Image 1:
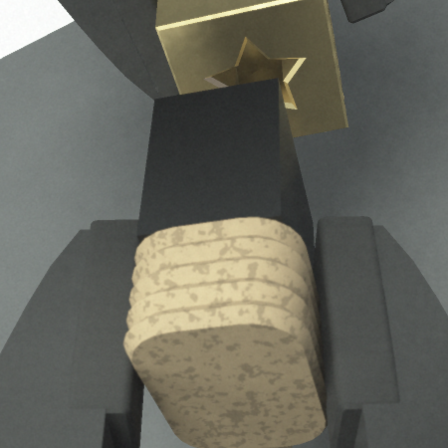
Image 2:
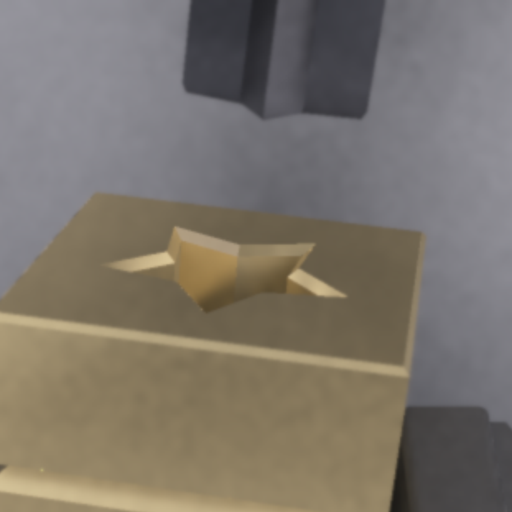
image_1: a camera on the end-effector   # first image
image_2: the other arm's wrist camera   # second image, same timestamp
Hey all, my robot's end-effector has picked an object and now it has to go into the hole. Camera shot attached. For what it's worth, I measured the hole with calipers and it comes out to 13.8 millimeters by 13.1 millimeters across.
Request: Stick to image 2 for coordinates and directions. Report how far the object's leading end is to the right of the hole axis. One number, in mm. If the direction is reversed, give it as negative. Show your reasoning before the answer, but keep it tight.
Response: Tip at (277,100), hole at (228,267)
Gap along the axis ≈ 11.5 mm
Pushed straight in, it lands at (260,282)
Its miss has a component of 32.6 px right
Scale that way ≈ 15.57 px/mm
Offset = 32.6 / 15.57 = 2.1 mm
Answer: +2.1

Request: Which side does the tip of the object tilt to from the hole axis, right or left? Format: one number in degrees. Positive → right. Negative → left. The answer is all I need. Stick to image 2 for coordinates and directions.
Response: -2

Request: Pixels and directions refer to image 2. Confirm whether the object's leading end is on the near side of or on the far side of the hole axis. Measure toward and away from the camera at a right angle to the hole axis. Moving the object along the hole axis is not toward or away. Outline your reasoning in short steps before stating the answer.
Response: Image 2: tip at (277,100), hole at (228,267)
Image 1: tip at (241,123), hole at (257,81)
Let g be the gap along the axis, d the offset away from image 2's camera, and s the offset to the right in image 2
s ≈ 2.1 mm
In image 2 it looks 10.0 mm out along the axis: 0.94 g + 0.34 d = 10.0
In image 1 it looks 5.7 mm out along the axis: 0.6 g + 0.76 d + 0.24 s = 5.7
Solving: g = 11.4 mm, d = -2.2 mm
Answer: near side

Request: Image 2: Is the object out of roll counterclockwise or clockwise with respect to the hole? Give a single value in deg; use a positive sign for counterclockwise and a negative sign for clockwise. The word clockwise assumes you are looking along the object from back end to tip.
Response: 0
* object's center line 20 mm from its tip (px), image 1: (238,227)
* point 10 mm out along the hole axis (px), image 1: (259,124)
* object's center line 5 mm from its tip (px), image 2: (288,13)
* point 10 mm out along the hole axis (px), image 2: (241,113)
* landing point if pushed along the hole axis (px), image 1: (239,74)

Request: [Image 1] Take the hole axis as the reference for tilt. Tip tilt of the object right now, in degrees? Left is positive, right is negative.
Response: -2°

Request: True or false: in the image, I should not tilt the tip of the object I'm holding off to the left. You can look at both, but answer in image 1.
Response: False
